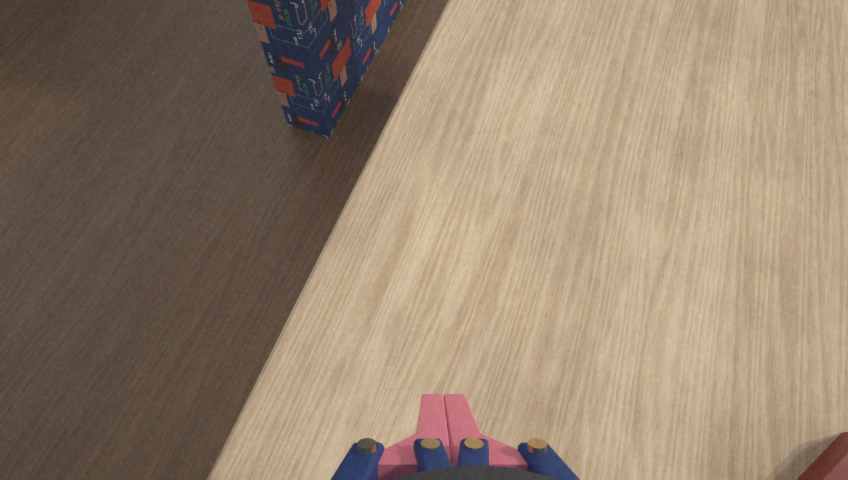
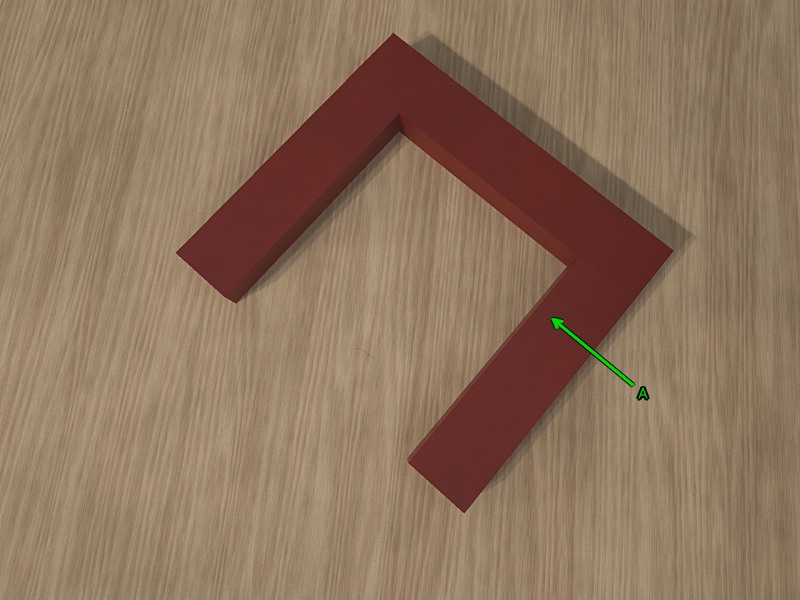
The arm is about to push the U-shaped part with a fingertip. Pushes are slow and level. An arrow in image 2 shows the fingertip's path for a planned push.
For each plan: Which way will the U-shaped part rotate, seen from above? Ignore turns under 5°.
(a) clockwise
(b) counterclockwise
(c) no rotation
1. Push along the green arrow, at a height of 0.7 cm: c
